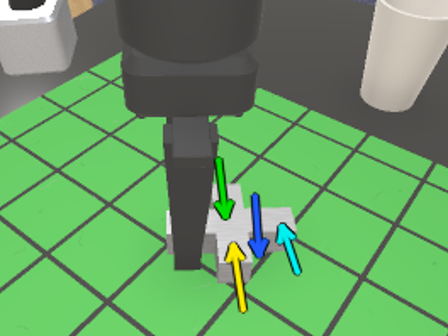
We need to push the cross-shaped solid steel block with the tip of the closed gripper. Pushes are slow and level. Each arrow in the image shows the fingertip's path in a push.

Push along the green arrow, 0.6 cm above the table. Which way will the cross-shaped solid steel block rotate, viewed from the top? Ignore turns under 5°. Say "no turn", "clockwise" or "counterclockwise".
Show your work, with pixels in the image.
The push goes from (218, 159) to (225, 216).
In the image, it goes mostly down.
The center of mass is at (229, 230). Projected to the push's height, it's at (228, 235).
The push's line passes through the center of mass.
Pushing down, through the center of mass, slides it with almost no turn.
Answer: no turn
